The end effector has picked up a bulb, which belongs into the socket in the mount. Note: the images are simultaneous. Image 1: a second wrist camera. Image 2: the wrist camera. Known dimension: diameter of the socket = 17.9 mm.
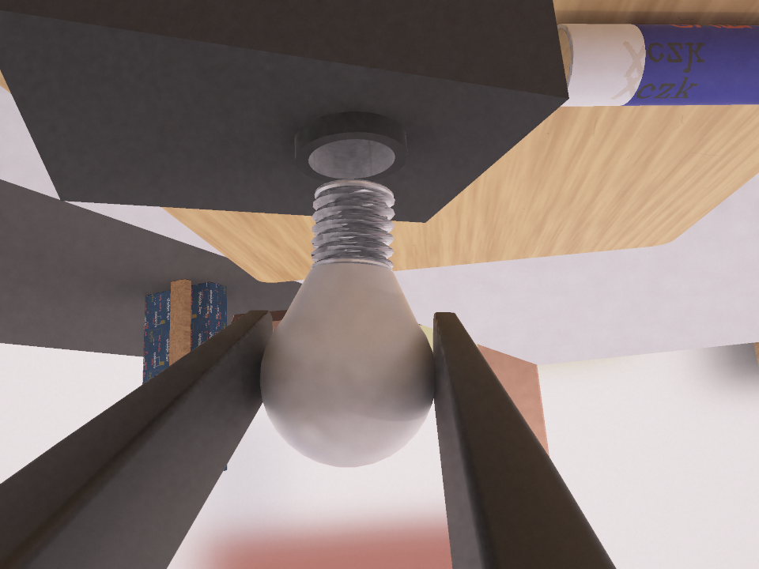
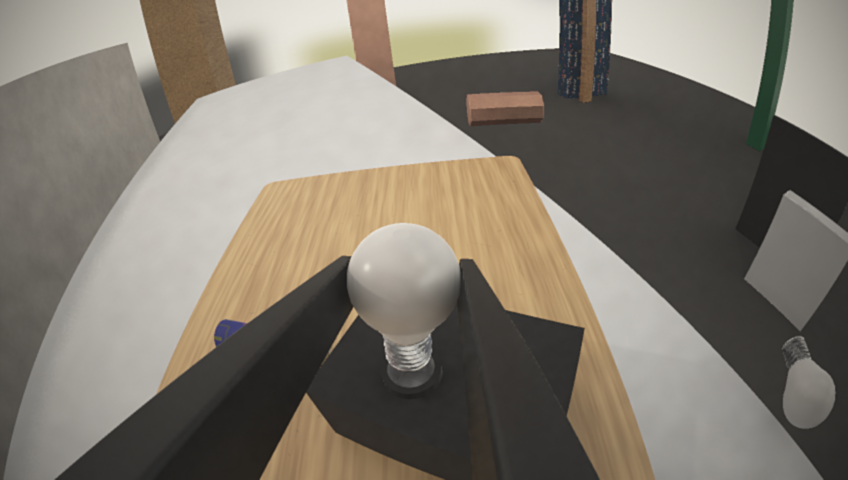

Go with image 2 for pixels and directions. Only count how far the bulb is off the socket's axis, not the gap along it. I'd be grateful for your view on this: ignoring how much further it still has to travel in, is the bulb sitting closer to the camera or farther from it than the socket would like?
farther
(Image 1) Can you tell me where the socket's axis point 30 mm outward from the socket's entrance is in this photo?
(360, 301)
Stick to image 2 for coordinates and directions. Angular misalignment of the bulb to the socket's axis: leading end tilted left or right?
left
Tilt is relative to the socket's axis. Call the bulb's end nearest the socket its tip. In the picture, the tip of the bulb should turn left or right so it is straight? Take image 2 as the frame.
right
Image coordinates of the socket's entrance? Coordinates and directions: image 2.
(410, 367)
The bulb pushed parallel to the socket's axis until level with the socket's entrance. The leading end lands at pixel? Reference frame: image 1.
(352, 163)
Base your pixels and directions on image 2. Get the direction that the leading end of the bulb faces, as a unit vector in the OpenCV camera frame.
[0.01, 0.80, 0.60]
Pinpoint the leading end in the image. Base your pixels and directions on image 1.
(354, 193)
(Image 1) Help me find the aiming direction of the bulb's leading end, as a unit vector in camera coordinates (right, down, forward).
[0.02, -0.98, 0.21]
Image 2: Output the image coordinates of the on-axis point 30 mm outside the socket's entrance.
(398, 316)
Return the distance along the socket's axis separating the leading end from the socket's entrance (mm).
7
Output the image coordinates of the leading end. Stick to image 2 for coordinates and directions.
(408, 354)
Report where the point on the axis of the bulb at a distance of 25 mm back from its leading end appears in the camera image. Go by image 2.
(405, 308)
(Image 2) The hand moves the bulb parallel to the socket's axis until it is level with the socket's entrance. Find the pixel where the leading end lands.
(411, 363)
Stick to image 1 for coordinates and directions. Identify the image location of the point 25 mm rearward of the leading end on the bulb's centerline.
(350, 313)
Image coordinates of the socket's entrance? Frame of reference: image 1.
(351, 160)
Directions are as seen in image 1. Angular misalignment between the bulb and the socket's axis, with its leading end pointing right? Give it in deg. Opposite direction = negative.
5
